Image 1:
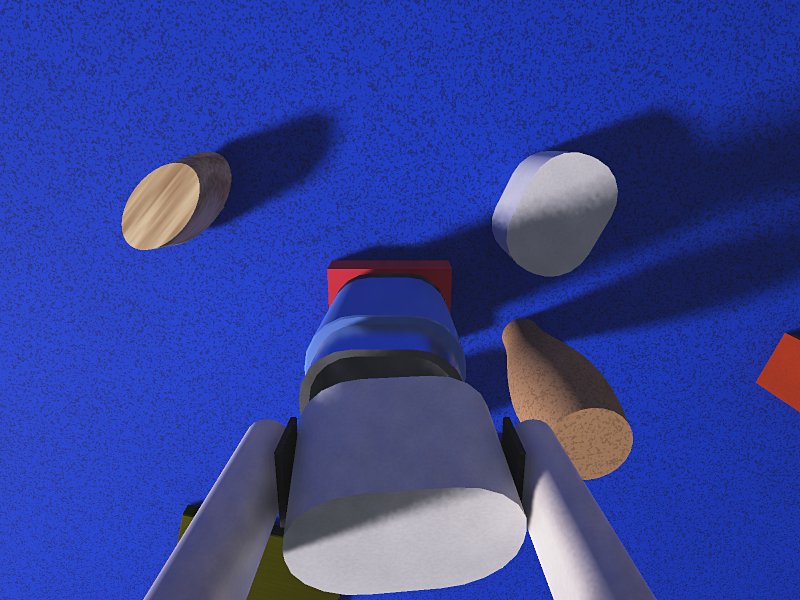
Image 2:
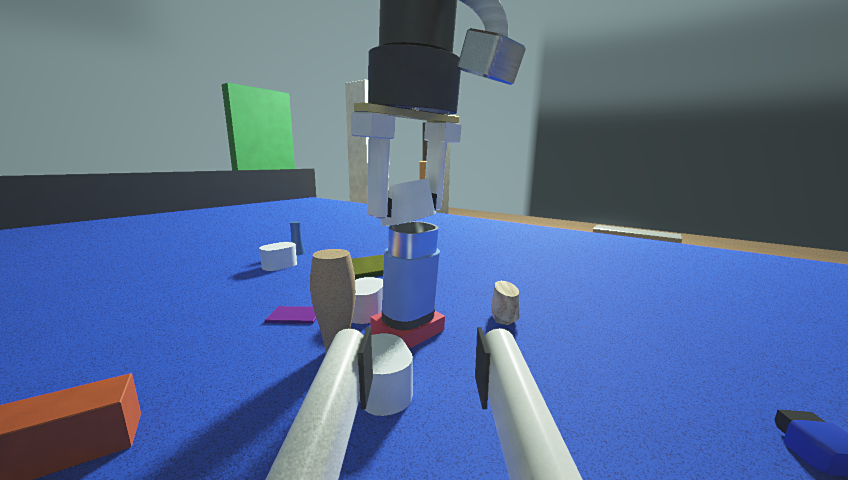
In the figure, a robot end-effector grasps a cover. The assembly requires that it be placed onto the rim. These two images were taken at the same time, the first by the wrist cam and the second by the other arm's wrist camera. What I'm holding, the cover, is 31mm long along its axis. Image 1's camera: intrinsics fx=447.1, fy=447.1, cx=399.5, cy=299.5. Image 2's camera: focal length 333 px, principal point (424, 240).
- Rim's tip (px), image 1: (382, 405)
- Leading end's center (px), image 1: (395, 428)
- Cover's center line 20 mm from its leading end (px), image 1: (401, 496)
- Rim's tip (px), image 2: (414, 227)
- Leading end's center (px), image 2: (409, 219)
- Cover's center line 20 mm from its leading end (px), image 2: (404, 196)
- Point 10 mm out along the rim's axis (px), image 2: (414, 216)
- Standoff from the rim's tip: 6.4 mm
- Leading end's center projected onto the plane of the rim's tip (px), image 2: (408, 226)
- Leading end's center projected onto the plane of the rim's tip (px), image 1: (395, 416)
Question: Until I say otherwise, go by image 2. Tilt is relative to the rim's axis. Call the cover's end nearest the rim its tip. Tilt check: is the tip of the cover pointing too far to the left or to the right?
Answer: right
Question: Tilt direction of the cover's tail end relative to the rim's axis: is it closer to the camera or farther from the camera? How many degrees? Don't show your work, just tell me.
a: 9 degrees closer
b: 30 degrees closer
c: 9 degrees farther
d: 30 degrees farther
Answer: c
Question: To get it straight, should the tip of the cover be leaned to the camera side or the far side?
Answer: Lean it 9° to the far side.
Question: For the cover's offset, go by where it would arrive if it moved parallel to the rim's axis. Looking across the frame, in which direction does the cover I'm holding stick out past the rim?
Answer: To the left.
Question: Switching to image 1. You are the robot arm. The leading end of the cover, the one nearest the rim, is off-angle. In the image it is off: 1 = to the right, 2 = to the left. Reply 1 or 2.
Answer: 2
